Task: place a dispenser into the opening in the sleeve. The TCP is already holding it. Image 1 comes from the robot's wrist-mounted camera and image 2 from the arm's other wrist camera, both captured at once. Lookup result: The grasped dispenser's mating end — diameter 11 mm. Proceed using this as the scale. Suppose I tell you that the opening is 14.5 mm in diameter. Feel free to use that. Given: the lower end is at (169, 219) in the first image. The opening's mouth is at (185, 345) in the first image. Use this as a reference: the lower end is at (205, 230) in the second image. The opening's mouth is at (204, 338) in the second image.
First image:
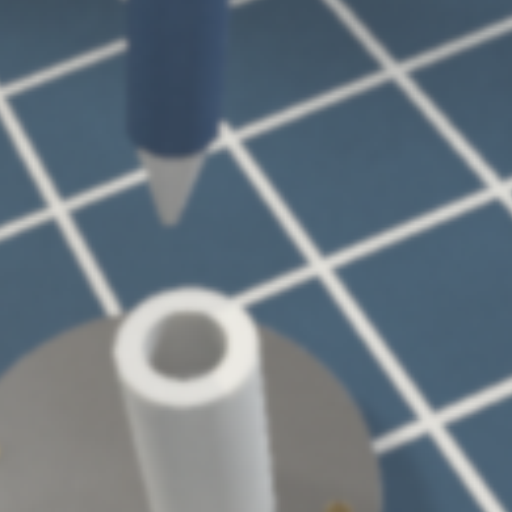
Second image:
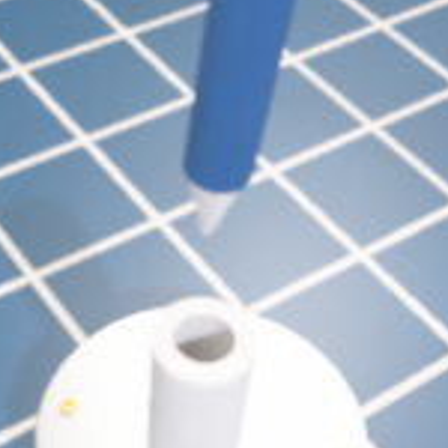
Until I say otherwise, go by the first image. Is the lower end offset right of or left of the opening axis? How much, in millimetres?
Right, 0.8 mm

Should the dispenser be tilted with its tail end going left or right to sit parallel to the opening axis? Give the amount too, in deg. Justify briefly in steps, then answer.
Lower end at (169, 219)
30 mm back along its center line: (175, 63)
If it were straight, that would be at (144, 68)
The difference has a component of 31.3 px right
At about 7.78 px/mm, that's 31.3 / 7.78 = 4.0 mm
Its tail end leans asin(4.0 / 30) = 8° that way, so its lower end points left
Answer: Left, 8 degrees

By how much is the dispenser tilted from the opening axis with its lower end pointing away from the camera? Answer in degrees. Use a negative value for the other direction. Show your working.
Lower end at (169, 219)
30 mm back along its center line: (175, 63)
If it were straight, that would be at (144, 68)
The difference has a component of 1.1 px away from the camera
At about 5.26 px/mm, that's 1.1 / 5.26 = 0.2 mm
Its tail end leans asin(0.2 / 30) = 0° that way
Answer: 0

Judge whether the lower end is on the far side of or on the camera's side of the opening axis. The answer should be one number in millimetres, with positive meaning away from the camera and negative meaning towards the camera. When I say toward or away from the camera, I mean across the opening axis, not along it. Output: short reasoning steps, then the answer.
The first image: lower end at (169, 219), opening at (185, 345)
The second image: lower end at (205, 230), opening at (204, 338)
Let g be the gap along the axis, d the offset away from the first image's camera, and s the offset to the right in the first image
s ≈ 0.8 mm
In the first image it looks 18.3 mm out along the axis: 0.58 g + 0.81 d = 18.3
In the second image it looks -2.1 mm across the axis (right is positive): 0.92 d + 0.4 s = -2.1
Solving: g = 35.2 mm, d = -2.6 mm
Answer: -2.6
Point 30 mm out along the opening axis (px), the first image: (165, 229)
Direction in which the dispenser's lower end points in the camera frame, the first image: [0.03, 0.66, 0.75]
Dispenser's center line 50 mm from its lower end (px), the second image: (244, 34)
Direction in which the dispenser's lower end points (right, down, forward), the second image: [-0.11, 0.57, 0.82]
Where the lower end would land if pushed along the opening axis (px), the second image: (194, 343)
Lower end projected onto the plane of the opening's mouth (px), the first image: (192, 357)

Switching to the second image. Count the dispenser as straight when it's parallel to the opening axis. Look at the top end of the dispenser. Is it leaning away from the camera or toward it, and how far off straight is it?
Toward the camera, 7 degrees

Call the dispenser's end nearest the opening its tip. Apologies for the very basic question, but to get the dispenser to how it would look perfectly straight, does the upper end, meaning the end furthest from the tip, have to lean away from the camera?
Yes

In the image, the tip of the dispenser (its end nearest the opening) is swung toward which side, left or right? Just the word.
left

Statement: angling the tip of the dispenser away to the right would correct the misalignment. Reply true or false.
true

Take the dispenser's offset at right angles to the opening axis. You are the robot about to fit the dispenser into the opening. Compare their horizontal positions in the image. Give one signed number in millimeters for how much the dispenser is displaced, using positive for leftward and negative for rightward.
+2.2 mm

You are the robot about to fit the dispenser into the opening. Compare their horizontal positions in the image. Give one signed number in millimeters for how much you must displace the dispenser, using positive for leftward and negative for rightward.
-2.2 mm

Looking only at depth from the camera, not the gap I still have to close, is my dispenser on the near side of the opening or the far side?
It's on the near side.

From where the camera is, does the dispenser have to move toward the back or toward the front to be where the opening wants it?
back
